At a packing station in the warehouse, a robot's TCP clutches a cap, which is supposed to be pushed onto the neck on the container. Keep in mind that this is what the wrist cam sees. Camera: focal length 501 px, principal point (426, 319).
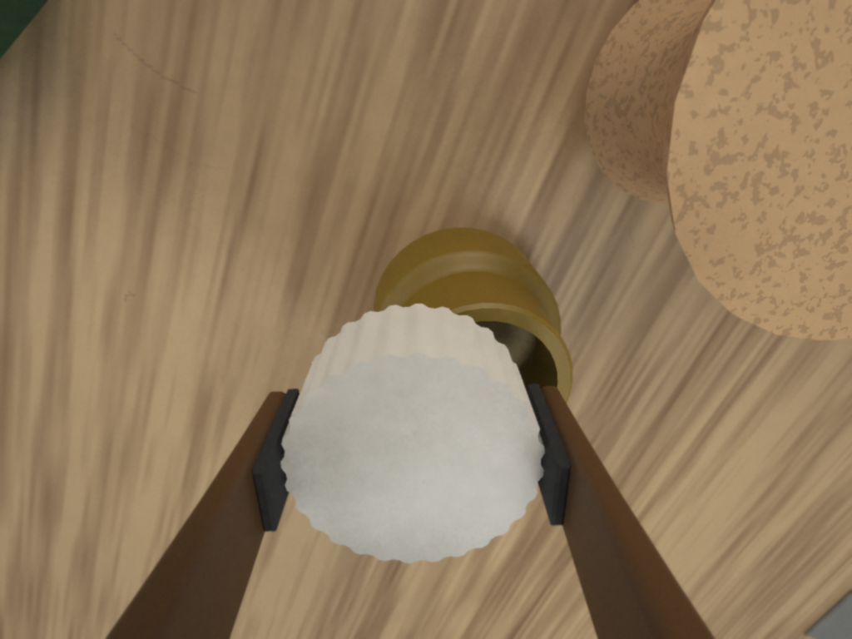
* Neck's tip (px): (482, 389)
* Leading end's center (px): (414, 404)
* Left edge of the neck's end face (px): (394, 406)
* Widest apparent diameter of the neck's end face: 180 px
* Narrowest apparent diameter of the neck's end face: 148 px
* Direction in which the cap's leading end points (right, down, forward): [-0.01, -0.41, 0.91]
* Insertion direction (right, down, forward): [-0.07, -0.43, 0.90]
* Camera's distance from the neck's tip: 10.5 cm
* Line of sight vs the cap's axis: 34°
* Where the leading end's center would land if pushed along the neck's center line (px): (413, 397)

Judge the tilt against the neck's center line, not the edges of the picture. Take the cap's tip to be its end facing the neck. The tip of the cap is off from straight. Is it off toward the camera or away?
away

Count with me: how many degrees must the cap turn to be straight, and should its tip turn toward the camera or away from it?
2 degrees, toward the camera.
